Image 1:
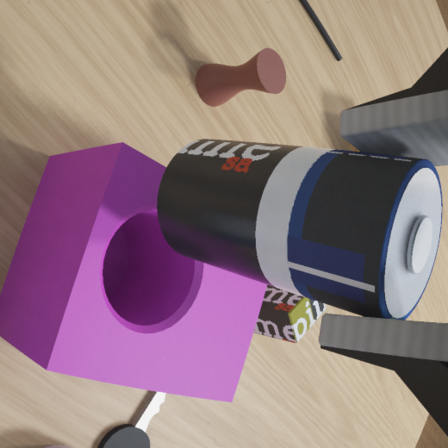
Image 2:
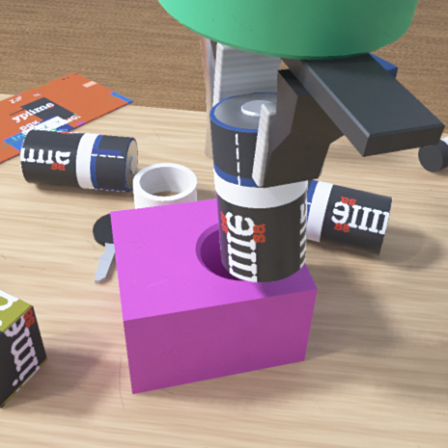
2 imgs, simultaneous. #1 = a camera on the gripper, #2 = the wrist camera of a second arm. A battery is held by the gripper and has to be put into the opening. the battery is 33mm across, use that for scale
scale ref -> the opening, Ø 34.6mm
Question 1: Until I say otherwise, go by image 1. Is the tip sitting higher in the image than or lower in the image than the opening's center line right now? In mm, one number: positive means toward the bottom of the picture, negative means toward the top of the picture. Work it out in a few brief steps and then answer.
Tip at (203, 198), opening at (156, 269)
Gap along the axis ≈ 14.9 mm
Pushed straight in, it lands at (168, 199)
Its miss has a component of 71.6 px toward the top of the picture
Scale that way ≈ 3.39 px/mm
Offset = 71.6 / 3.39 = 21.1 mm
Final answer: -21.1
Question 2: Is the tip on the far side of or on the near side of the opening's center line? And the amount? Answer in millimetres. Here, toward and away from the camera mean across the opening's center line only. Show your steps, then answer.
Image 1: tip at (203, 198), opening at (156, 269)
Image 2: tip at (263, 255), opening at (240, 248)
Let g be the gap along the axis, d the offset away from image 1's camera, and s the offset downward in image 1
s ≈ -21.1 mm
In image 1 it looks 9.2 mm out along the axis: 0.63 g + 0.77 d + 0.09 s = 9.2
In image 2 it looks -2.2 mm out along the axis: 0.73 g - 0.36 d + 0.58 s = -2.2
Solving: g = 14.9 mm, d = 2.3 mm
Final answer: 2.3 mm to the far side
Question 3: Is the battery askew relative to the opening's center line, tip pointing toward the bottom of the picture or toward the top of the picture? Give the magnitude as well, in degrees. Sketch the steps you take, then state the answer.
Tip at (203, 198)
50 mm back along its center line: (368, 233)
If it were straight, that would be at (370, 199)
The difference has a component of 33.9 px toward the bottom of the picture
At about 4.88 px/mm, that's 33.9 / 4.88 = 6.9 mm
Its rear end leans asin(6.9 / 50) = 8° that way, so its tip points toward the top of the picture
Final answer: 8 degrees up
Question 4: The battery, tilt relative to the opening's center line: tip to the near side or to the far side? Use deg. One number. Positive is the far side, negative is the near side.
-1
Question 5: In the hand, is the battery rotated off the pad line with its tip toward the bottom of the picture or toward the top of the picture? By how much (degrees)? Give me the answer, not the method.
11 degrees up
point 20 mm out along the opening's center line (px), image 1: (203, 278)
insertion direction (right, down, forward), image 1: [-0.61, -0.02, 0.79]
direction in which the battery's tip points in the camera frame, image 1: [-0.61, -0.16, 0.77]
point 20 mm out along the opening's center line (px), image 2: (242, 212)
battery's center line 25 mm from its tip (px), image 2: (261, 201)
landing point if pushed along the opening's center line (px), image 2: (261, 282)
